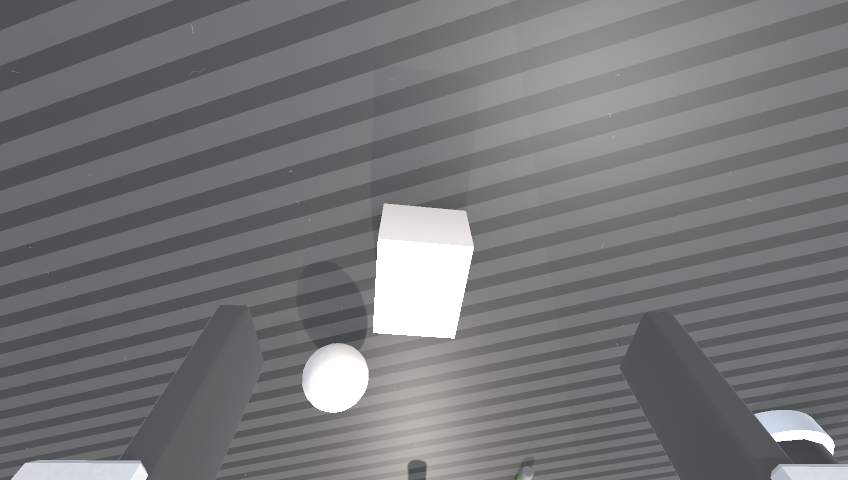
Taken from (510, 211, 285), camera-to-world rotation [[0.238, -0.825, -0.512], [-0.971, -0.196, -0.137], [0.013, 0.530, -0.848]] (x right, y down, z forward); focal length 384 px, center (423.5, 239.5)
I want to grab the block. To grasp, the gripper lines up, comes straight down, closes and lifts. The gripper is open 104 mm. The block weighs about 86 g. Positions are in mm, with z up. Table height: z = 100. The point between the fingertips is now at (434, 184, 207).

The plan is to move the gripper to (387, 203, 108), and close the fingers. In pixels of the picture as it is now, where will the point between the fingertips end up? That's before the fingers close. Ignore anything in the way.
(380, 255)

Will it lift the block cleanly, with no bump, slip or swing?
Yes

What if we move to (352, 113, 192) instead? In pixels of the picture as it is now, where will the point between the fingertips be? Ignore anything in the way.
(547, 461)

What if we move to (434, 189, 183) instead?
(427, 278)

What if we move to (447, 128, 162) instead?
(589, 247)
